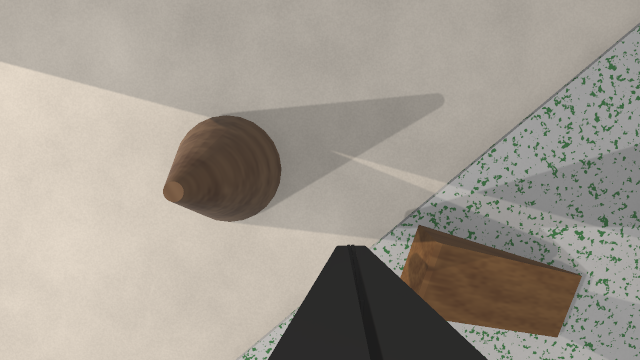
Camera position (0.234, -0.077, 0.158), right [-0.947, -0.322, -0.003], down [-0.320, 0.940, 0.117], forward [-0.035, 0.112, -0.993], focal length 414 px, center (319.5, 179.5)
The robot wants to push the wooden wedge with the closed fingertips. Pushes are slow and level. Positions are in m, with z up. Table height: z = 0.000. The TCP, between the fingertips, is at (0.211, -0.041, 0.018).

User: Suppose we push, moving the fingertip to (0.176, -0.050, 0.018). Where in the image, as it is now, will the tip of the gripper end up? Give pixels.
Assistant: (455, 260)

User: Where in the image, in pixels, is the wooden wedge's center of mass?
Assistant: (474, 281)

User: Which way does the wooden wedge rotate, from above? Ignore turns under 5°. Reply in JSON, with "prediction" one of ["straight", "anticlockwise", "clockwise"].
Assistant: {"prediction": "clockwise"}

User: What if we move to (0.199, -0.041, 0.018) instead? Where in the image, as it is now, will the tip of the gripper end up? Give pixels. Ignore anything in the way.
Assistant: (382, 261)

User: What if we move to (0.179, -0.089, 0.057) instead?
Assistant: (550, 156)
